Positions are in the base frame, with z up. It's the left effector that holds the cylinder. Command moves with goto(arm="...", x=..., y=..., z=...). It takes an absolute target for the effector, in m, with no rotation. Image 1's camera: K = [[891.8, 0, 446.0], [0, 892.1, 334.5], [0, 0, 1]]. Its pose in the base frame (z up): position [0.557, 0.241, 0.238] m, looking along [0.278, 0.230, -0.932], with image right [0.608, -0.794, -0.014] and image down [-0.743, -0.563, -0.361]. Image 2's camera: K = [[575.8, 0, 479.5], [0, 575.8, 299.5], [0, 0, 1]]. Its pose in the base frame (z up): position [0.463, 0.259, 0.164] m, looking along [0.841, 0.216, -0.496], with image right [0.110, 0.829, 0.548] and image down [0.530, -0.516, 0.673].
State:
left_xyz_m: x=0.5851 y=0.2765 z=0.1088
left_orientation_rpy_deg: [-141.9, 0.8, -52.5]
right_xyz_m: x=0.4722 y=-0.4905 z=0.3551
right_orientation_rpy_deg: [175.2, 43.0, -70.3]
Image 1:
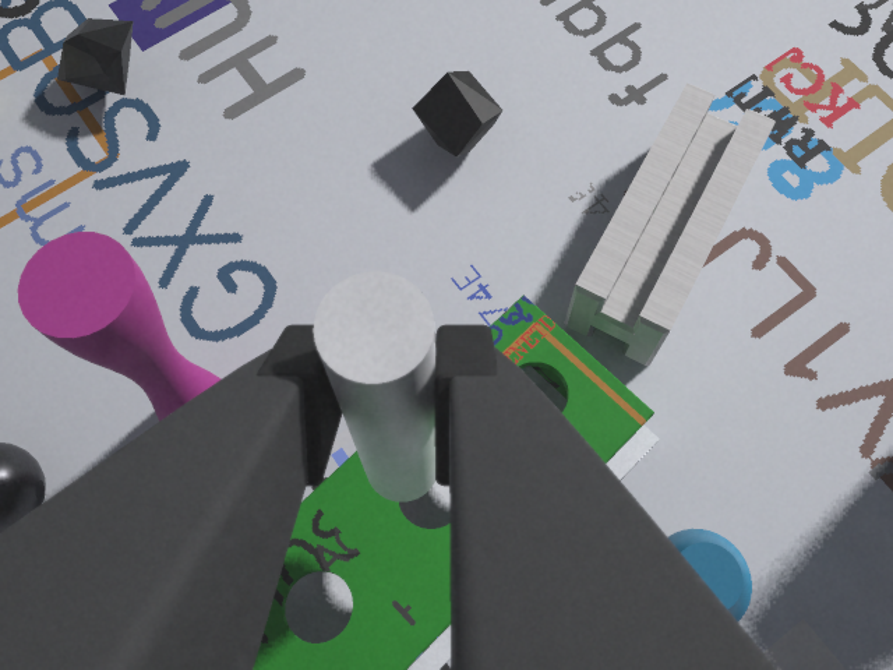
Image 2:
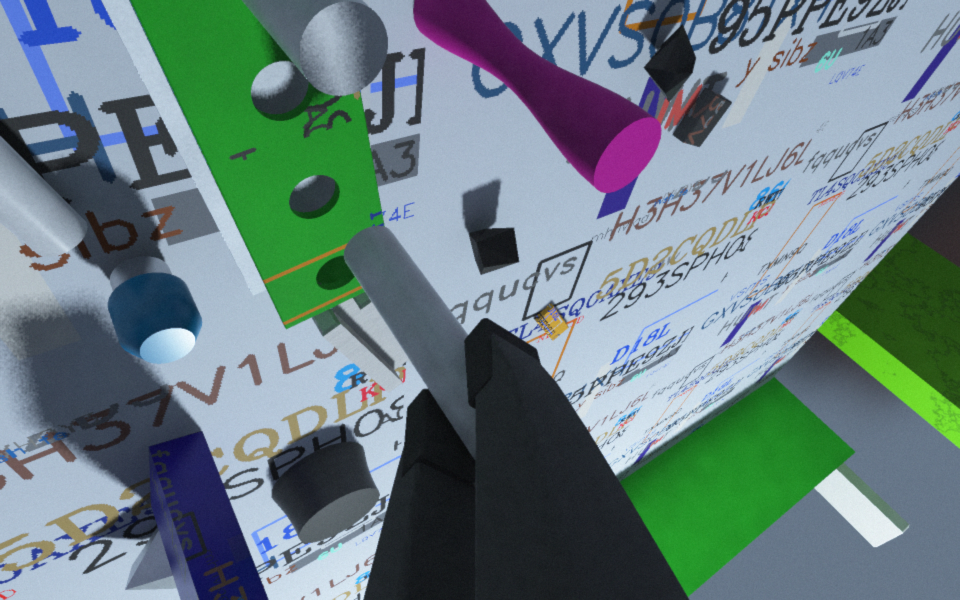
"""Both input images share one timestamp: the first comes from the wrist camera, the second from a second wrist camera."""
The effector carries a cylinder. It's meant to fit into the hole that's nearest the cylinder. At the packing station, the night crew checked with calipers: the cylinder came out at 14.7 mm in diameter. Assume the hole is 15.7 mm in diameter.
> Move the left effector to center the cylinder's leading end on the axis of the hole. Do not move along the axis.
goto(arm="left", x=0.5879, y=0.2725, z=0.1088)

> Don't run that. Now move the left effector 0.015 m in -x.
goto(arm="left", x=0.5701, y=0.2765, z=0.1088)
